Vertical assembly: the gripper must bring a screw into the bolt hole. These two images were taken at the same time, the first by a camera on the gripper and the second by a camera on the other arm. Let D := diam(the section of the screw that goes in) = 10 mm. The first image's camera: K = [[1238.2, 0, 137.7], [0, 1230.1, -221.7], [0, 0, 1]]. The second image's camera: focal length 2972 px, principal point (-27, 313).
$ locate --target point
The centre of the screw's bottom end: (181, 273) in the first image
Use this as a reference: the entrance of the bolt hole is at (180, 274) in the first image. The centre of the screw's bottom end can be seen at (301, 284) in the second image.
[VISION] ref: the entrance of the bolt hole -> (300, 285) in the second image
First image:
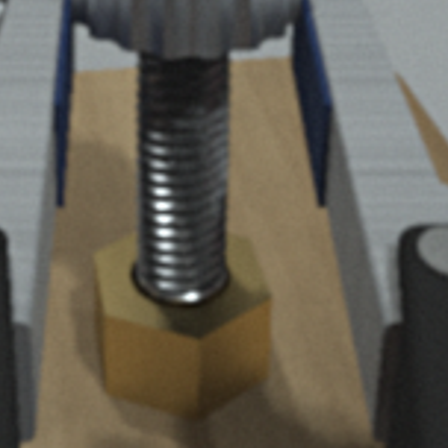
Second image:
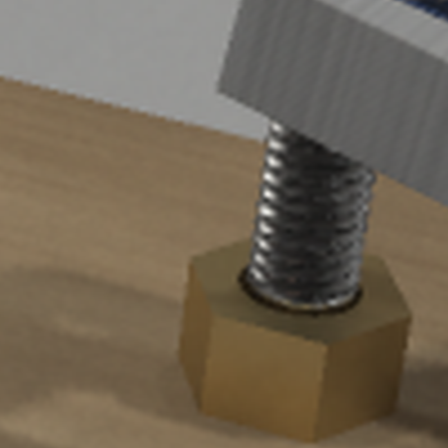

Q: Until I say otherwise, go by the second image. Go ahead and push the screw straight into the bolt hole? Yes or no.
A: Yes. It's lined up and straight, so guide it straight in.
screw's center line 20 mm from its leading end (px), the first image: (183, 110)
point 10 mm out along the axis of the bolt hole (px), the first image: (181, 194)
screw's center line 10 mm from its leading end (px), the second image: (317, 183)
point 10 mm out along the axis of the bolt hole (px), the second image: (315, 185)
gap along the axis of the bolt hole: 0.1 mm
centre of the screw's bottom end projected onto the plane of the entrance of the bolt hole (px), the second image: (301, 285)
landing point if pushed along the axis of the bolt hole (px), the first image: (181, 275)
